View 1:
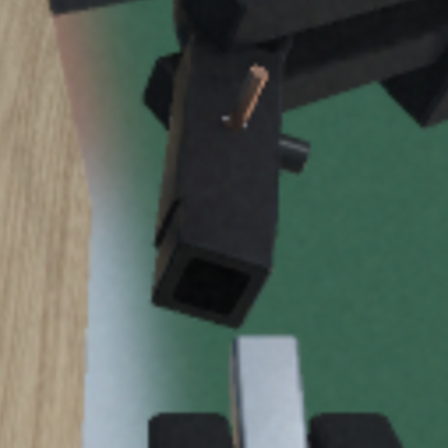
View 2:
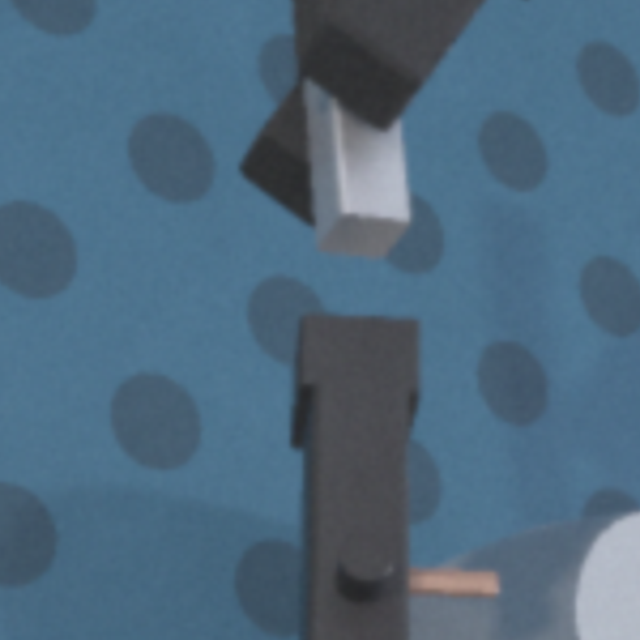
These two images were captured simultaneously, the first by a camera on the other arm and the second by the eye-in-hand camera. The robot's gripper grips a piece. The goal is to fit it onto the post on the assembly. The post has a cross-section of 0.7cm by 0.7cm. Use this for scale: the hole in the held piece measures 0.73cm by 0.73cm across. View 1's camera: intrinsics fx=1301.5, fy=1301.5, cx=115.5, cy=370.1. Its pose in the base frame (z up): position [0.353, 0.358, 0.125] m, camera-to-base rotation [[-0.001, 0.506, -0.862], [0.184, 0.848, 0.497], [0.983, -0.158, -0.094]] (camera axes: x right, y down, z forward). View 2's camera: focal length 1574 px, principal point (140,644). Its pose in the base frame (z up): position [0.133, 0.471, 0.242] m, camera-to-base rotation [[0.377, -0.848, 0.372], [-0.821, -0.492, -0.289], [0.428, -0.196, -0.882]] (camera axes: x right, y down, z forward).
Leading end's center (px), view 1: (210,287)
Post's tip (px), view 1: (262,355)
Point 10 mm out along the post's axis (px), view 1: (256,283)
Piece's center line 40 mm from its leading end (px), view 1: (228,78)
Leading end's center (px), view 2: (354,349)
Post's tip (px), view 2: (363,236)
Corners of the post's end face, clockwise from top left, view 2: (342,212), (413,220), (382,258), (314,251)
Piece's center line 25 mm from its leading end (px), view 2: (352,581)
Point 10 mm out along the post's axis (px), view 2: (371,332)
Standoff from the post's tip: 9.0 mm
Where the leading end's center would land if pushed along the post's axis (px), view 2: (347,264)
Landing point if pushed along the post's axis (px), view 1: (214,353)
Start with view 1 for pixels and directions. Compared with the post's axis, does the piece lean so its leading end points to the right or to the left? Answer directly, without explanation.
Left
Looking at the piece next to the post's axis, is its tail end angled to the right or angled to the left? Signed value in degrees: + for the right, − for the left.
6
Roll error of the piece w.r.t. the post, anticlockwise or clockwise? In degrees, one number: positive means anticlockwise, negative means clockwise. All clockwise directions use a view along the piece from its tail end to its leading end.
16
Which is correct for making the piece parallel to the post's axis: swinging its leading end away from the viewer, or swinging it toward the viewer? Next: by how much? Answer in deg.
Away, 9 degrees
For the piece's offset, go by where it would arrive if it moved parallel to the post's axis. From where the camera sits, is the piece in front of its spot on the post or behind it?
in front
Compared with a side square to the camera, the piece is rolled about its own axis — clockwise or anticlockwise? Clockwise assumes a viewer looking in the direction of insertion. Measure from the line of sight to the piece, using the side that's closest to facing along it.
Anticlockwise
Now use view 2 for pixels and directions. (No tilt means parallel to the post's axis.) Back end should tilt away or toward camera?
away
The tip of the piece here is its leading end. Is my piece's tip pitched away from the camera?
Yes.
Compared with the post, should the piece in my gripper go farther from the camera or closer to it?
It should go closer to the camera.
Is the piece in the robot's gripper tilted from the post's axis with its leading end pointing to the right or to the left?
Right
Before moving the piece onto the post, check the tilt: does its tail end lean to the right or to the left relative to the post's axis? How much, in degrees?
Left, 4 degrees
